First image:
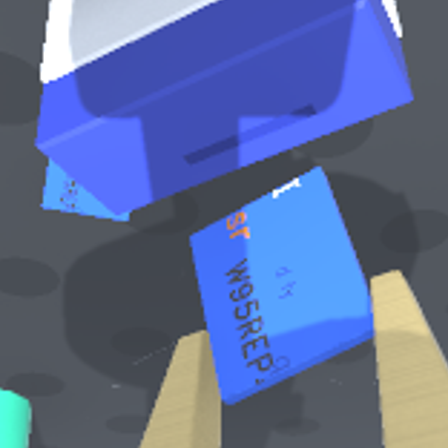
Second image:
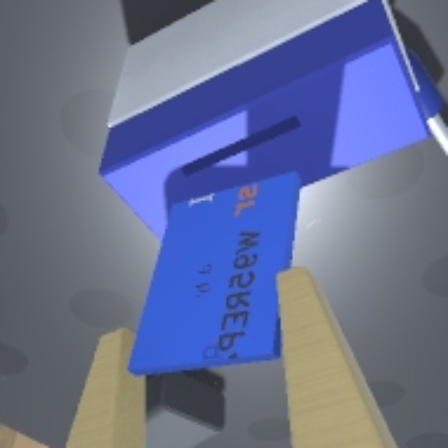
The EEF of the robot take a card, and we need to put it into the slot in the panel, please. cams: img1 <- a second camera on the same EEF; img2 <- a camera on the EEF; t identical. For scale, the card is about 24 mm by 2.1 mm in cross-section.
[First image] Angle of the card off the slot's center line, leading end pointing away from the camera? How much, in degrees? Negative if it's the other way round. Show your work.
If it were straight, the card would be seen about 51° from end-on
It's seen about 44° from end-on
Its tail end leans 51 - 44 = 7° closer to the camera, so its leading end points farther from the camera
Answer: 7
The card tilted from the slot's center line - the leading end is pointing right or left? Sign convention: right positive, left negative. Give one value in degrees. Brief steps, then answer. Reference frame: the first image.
Leading end at (256, 205)
30 mm back along its center line: (298, 355)
If it were straight, that would be at (267, 374)
The difference has a component of 31.7 px right
At about 7.28 px/mm, that's 31.7 / 7.28 = 4.4 mm
Its tail end leans asin(4.4 / 30) = 8° that way, so its leading end points left
Answer: -8
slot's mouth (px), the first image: (248, 135)
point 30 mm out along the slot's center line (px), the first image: (257, 285)
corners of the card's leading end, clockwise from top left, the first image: (189, 235), (319, 165), (324, 173), (196, 242)
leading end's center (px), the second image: (234, 191)
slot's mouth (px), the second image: (238, 147)
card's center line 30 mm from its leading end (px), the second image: (201, 352)
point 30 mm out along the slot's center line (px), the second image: (236, 267)
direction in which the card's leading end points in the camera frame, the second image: [0.13, -0.81, 0.57]
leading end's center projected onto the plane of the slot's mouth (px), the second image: (235, 141)
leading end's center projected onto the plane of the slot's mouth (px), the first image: (251, 140)
